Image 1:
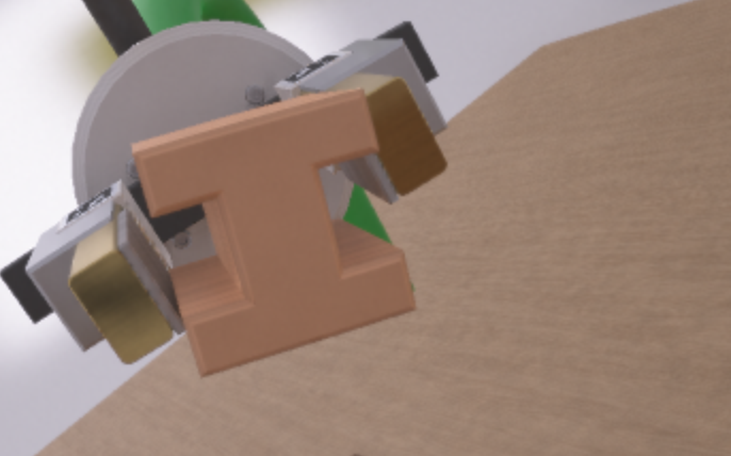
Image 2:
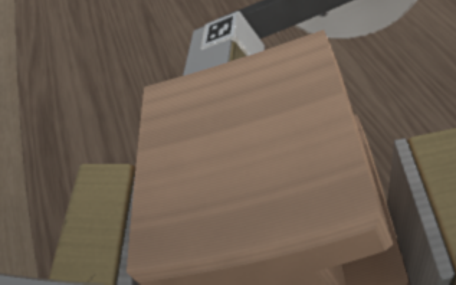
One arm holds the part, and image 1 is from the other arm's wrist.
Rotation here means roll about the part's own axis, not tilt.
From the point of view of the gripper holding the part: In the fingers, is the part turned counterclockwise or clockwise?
counterclockwise
